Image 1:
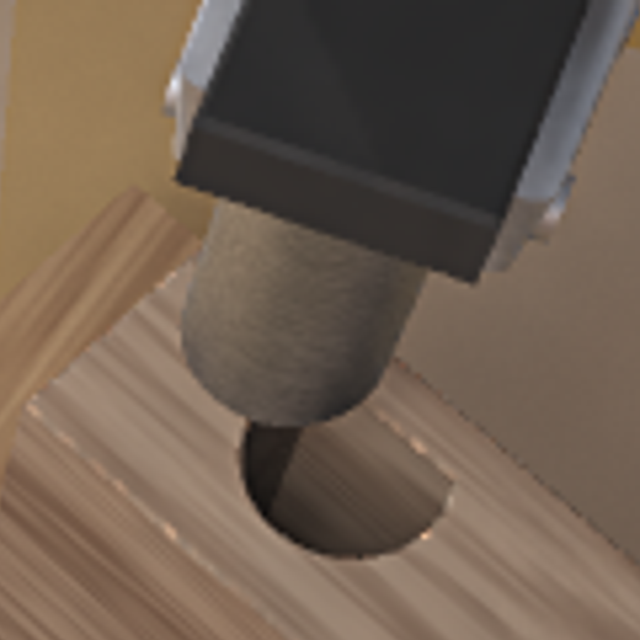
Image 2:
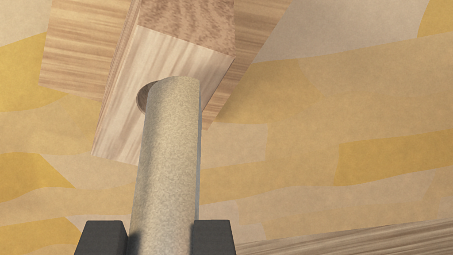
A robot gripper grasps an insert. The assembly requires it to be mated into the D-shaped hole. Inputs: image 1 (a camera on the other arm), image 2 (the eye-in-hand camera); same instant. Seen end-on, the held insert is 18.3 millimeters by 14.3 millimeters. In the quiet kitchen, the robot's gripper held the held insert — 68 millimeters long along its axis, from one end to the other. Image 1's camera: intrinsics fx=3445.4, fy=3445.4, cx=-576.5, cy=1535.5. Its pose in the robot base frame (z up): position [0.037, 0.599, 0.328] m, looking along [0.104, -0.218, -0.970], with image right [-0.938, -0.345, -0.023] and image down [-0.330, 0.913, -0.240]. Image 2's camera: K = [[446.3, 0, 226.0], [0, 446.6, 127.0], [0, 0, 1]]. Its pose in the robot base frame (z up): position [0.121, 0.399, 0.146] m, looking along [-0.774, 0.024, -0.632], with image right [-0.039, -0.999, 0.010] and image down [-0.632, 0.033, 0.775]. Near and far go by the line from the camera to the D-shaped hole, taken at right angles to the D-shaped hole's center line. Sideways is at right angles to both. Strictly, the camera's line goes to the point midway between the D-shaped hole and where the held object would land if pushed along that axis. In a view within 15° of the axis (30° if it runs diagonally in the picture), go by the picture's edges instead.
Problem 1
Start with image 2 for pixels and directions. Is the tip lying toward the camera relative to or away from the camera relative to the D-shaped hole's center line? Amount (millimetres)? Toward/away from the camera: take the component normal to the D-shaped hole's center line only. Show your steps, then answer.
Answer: Image 2: tip at (181, 98), D-shaped hole at (168, 103)
Image 1: tip at (284, 337), D-shaped hole at (349, 461)
Let g be the gap along the axis, d the offset away from image 2's camera, and s the offset to the right in image 2
s ≈ 3.5 mm
In image 2 it looks -1.7 mm out along the axis: 0.74 g + 0.67 d - 0.01 s = -1.7
In image 1 it looks -9.3 mm across the axis (right is positive): 0.99 d + 0.11 s = -9.3
Solving: g = 6.6 mm, d = -9.8 mm
Answer: Toward, 9.8 mm
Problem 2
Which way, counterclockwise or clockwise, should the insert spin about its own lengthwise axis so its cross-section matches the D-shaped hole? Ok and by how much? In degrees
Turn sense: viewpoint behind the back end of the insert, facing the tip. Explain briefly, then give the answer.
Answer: Across its tip, its midline runs from (158, 98) to (205, 98)
Matched to the D-shaped hole, that would run from (159, 91) to (203, 104)
So it's rolled about 24° counterclockwise
Answer: Clockwise, 24 deg
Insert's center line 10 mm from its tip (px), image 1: (310, 268)
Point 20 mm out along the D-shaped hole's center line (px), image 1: (406, 328)
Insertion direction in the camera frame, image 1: [0.02, 0.24, 0.97]
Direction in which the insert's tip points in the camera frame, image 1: [0.02, 0.24, 0.97]
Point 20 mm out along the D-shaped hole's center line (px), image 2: (163, 158)
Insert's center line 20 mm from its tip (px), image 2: (177, 158)
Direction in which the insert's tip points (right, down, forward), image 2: [-0.01, -0.77, 0.63]
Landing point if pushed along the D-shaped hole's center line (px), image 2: (183, 80)
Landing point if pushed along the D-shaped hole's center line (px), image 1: (268, 380)
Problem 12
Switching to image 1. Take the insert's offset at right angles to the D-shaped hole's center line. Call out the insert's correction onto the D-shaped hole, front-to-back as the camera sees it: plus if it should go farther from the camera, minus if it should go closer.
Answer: -4.8 mm
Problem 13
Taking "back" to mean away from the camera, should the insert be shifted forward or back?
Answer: forward
